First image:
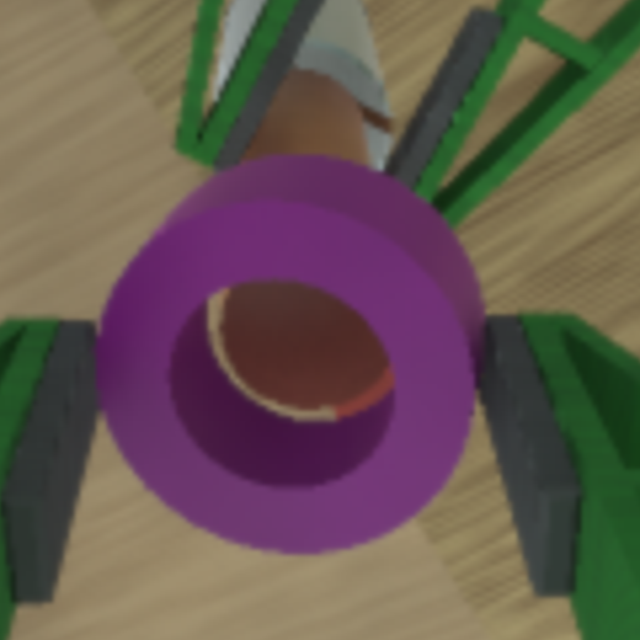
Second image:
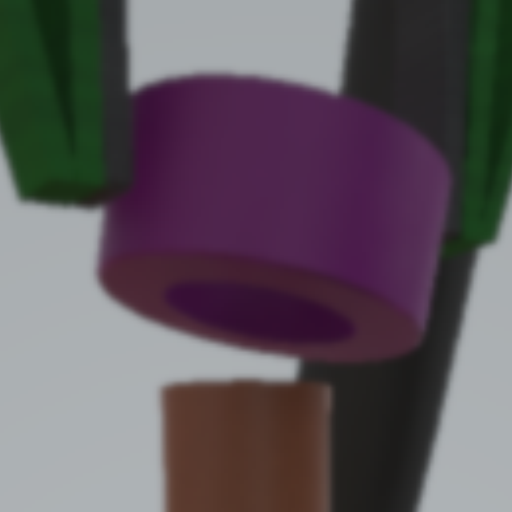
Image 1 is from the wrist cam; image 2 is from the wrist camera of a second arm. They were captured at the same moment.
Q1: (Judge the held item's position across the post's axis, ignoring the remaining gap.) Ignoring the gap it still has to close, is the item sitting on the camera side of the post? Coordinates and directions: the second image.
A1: Yes

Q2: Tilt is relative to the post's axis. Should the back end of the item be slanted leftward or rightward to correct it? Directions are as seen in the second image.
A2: It should be slanted leftward.

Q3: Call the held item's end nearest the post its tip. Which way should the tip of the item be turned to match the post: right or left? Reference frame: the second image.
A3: Right

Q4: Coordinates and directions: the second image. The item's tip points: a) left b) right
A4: a

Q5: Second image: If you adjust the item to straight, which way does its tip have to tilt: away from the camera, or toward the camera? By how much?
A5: Away from the camera, 5 degrees

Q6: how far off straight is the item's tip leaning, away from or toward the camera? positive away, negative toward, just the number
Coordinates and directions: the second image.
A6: -5°

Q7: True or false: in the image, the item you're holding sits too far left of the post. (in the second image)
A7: False

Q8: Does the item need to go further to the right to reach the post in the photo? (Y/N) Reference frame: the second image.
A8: N

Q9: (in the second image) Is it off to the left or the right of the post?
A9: right
